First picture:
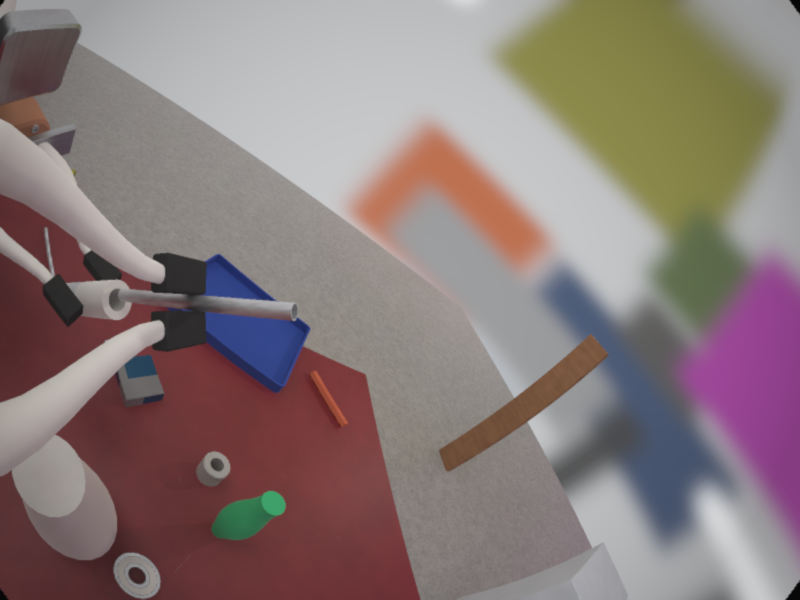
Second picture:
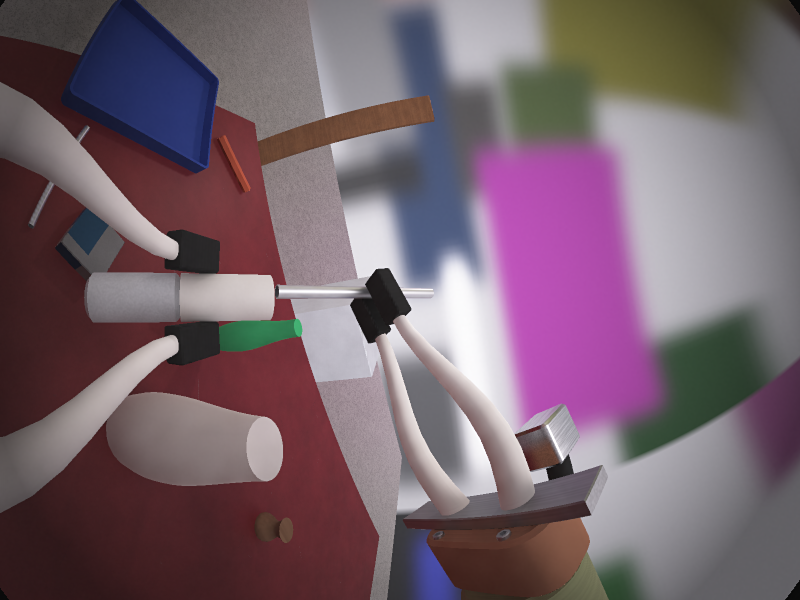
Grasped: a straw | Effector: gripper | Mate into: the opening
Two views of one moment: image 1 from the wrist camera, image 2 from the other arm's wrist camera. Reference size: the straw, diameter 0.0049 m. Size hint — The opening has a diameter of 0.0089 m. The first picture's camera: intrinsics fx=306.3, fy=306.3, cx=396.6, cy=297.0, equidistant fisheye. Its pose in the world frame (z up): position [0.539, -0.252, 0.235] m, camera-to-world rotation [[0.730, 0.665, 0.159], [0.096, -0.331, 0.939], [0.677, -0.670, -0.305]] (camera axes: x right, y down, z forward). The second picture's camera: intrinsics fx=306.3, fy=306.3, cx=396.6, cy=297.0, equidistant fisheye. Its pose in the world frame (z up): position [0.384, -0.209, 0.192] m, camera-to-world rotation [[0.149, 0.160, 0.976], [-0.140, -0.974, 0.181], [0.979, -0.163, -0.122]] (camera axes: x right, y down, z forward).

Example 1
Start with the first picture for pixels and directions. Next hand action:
Tilt the straw's back end 3 degrees toward the top of the picture and 2 degrees toward the viewer, pivoting on its tip. Move the straw 0.0019 m toward the bottom of the picture. Then guide it straight in.
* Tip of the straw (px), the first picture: (122, 295)
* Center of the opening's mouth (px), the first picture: (117, 299)
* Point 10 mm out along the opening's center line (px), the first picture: (130, 300)
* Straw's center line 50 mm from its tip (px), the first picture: (213, 304)
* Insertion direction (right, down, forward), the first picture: [-0.99, -0.01, 0.10]
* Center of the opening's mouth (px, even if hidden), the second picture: (269, 297)
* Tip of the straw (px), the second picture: (276, 291)
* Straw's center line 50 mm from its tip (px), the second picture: (387, 292)
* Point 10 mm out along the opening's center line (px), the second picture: (295, 297)
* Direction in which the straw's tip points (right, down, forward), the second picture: [-0.75, 0.00, -0.66]
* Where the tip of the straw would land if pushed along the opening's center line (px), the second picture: (269, 291)
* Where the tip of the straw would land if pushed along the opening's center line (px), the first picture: (119, 295)
